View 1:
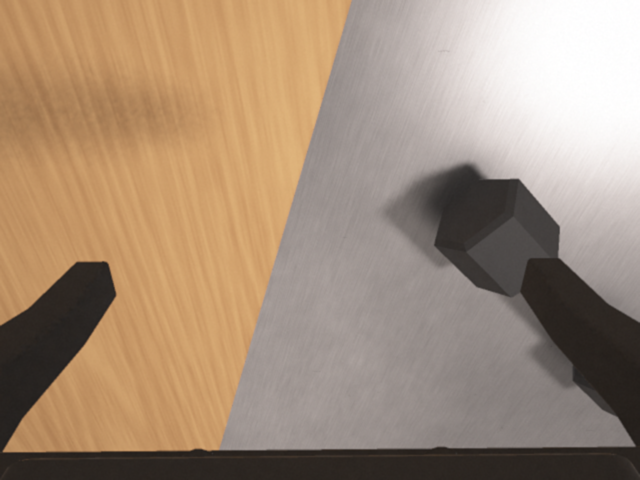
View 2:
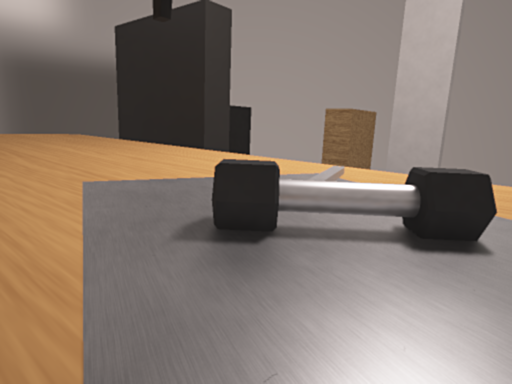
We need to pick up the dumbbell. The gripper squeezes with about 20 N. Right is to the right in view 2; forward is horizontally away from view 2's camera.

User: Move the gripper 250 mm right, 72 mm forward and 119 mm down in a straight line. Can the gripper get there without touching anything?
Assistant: No.
